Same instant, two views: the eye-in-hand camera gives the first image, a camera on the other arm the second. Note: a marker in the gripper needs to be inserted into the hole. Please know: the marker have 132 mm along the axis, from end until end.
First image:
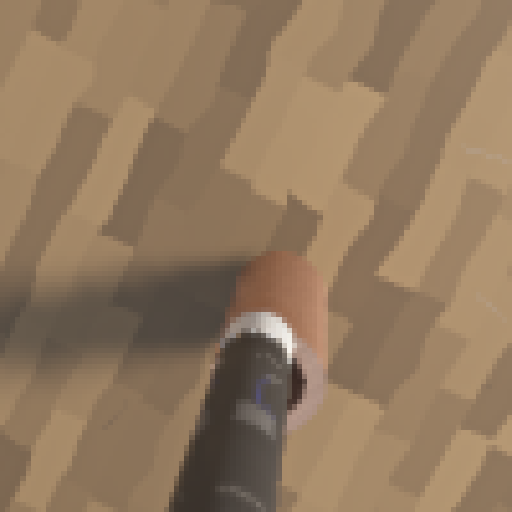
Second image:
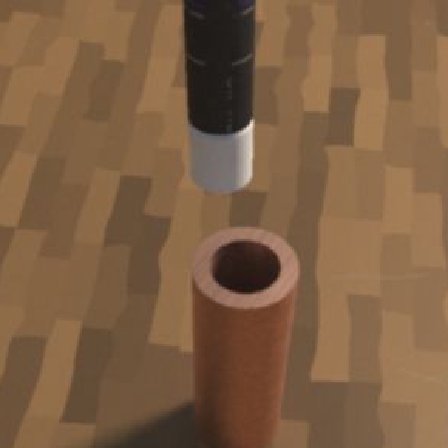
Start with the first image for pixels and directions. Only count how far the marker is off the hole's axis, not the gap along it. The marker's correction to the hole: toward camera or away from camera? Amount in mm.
Away from camera, 11 mm.
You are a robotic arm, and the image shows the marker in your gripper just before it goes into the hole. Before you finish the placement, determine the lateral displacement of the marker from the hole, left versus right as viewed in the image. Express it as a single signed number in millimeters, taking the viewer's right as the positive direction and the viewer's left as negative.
-2 mm
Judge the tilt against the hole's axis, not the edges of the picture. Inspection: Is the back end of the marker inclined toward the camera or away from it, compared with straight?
The back end is inclined 4° toward the camera.
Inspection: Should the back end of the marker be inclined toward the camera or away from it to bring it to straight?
The back end should be inclined 4° away from the camera.
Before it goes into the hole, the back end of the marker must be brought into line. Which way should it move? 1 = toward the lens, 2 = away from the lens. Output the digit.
2
